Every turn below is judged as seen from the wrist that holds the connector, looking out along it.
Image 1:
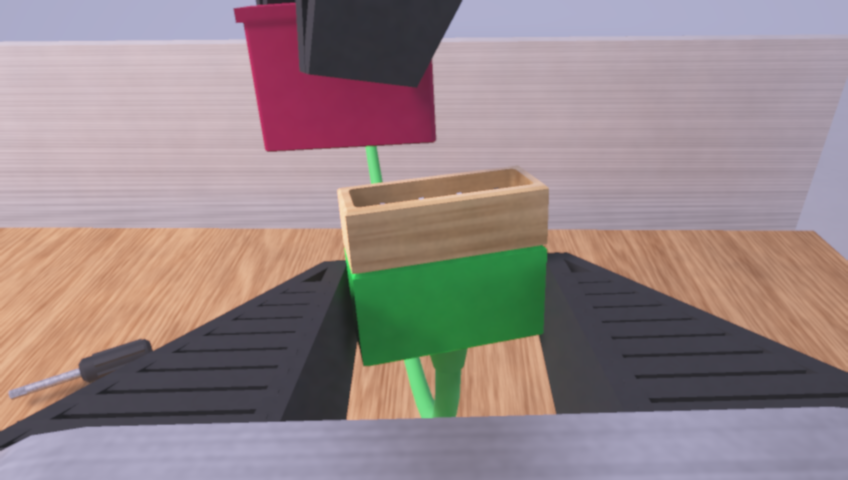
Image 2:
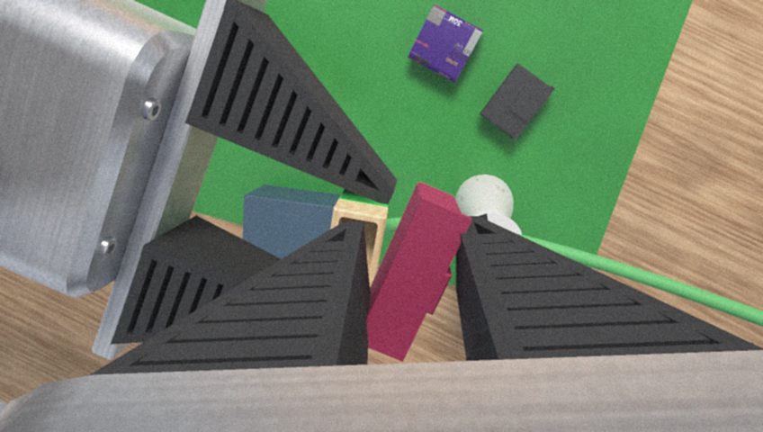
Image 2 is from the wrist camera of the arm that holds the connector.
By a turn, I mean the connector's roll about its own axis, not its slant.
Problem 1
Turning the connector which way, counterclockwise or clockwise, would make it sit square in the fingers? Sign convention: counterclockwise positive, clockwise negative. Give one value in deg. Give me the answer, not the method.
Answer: 27
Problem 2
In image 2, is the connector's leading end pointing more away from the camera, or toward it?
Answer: Away
